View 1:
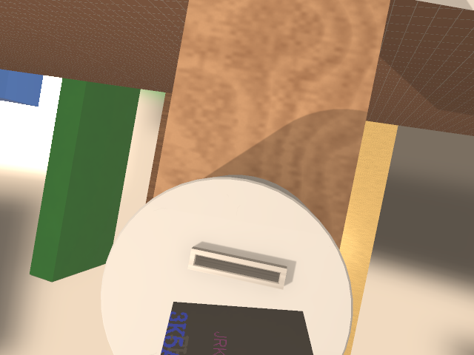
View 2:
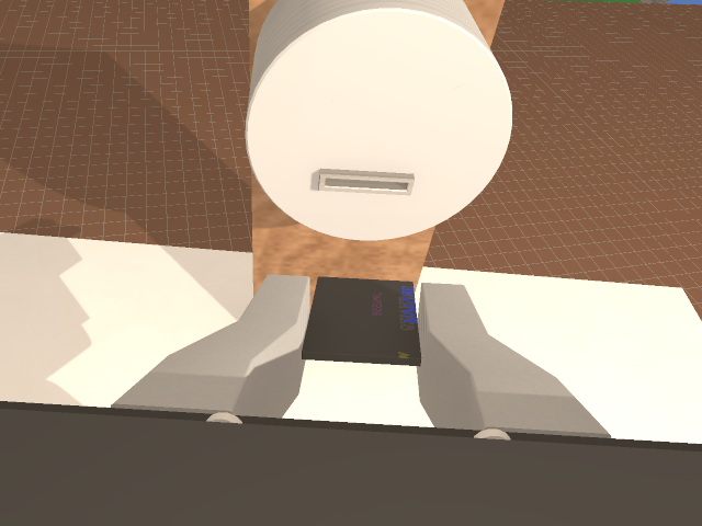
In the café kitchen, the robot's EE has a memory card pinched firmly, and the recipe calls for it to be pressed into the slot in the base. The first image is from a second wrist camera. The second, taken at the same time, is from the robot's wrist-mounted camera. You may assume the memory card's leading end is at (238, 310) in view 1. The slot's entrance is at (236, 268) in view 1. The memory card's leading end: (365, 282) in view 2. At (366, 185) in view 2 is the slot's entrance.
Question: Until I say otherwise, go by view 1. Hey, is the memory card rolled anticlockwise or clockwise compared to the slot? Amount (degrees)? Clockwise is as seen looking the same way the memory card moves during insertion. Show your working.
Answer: Across its leading end, its midline runs from (173, 305) to (301, 314)
Matched to the slot, that would run from (173, 301) to (300, 319)
So it's rolled about 5° anticlockwise
=> 5° anticlockwise
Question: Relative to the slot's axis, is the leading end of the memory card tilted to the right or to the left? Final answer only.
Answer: Left
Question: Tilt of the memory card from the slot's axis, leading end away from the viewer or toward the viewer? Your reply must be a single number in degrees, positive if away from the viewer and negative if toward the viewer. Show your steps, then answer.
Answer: Leading end at (238, 310)
10 mm back along its center line: (238, 353)
If it were straight, that would be at (232, 334)
The difference has a component of 18.1 px away from the viewer
At about 6.12 px/mm, that's 18.1 / 6.12 = 3.0 mm
Its rear end leans asin(3.0 / 10) = 17° that way, so its leading end points toward the viewer
=> -17
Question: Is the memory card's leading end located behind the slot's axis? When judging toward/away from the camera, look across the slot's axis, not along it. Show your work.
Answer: View 1: leading end at (238, 310), slot at (236, 268)
View 2: leading end at (365, 282), slot at (366, 185)
Let g be the gap along the axis, d the offset away from view 1's camera, and s the offset to the right in view 1
s ≈ 2.8 mm
In view 1 it looks 7.0 mm out along the axis: 0.28 g + 0.96 d - 0.05 s = 7.0
In view 2 it looks 24.1 mm out along the axis: 0.62 g - 0.74 d - 0.26 s = 24.1
Solving: g = 36.3 mm, d = -3.1 mm
=> No
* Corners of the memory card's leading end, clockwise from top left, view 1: (173, 300), (302, 310), (301, 319), (173, 310)
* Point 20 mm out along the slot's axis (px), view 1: (228, 292)
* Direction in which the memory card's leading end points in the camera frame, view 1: [0.00, -0.36, 0.93]
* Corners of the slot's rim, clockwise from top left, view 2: (325, 178), (408, 183), (406, 190), (324, 186)
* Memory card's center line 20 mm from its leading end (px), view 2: (362, 326)
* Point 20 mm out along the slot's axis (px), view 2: (373, 230)
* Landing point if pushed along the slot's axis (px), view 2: (355, 192)
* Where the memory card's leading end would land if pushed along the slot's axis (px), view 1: (249, 261)
